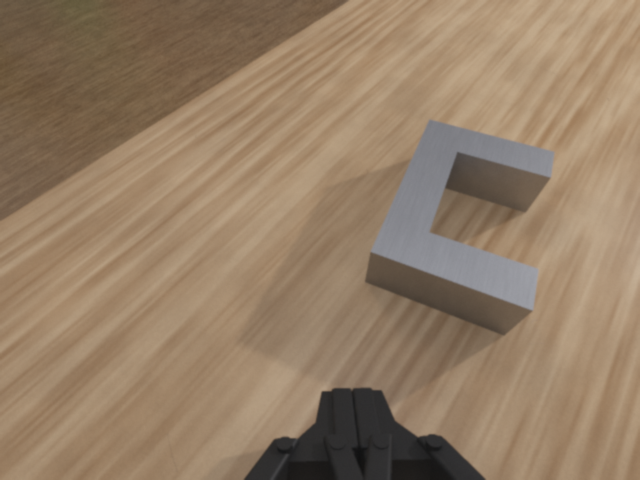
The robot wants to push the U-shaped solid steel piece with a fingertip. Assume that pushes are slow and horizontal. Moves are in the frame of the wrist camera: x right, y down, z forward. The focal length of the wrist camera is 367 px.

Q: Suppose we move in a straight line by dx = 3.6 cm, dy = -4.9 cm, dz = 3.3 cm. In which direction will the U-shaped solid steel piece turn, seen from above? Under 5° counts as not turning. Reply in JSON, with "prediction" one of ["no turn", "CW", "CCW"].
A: {"prediction": "no turn"}
